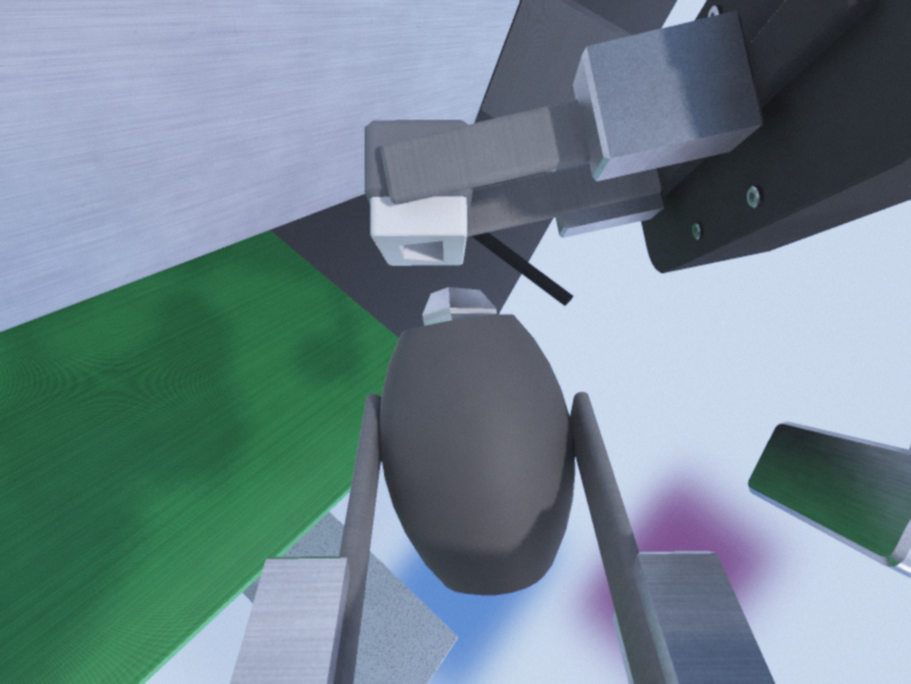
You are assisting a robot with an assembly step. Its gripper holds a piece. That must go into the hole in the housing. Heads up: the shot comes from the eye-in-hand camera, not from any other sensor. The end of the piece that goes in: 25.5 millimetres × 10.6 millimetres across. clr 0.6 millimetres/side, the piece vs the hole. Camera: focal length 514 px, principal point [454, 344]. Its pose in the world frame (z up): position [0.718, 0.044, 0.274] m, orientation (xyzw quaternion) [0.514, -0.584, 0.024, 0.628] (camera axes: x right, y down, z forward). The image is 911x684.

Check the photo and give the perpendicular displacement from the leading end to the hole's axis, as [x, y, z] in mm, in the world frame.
[-10.7, -2.3, -8.5]

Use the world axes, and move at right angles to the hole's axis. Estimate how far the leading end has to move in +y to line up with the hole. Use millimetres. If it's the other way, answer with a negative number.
-2.3

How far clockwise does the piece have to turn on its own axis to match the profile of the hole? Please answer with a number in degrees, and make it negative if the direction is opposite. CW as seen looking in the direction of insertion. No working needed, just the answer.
30.2

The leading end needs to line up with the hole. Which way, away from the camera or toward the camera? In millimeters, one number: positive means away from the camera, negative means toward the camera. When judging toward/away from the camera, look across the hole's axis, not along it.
11.2

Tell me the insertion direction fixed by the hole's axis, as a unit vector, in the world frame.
[0.60, -0.49, -0.63]

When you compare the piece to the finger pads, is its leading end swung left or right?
Left

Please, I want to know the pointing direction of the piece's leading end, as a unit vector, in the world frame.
[0.55, -0.39, -0.74]

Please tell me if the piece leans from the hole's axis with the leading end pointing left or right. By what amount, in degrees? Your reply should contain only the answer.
Left, 8.9 deg

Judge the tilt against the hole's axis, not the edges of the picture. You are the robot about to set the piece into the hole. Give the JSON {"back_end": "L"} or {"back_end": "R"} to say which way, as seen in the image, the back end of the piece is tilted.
{"back_end": "R"}

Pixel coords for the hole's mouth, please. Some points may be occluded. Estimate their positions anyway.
[422, 252]

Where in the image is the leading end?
[453, 291]

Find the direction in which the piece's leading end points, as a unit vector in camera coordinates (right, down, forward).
[-0.16, -0.99, 0.03]

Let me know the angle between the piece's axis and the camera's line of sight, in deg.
82.3 deg

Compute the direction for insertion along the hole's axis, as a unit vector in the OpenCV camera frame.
[-0.01, -1.00, 0.03]

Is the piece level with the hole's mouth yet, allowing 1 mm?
No

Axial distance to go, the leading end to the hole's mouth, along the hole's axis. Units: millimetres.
12.6 mm

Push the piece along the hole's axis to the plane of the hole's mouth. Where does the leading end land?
[452, 243]

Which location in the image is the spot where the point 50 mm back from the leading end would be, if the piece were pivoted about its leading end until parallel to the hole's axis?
[455, 487]

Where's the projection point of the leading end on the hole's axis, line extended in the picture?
[422, 297]
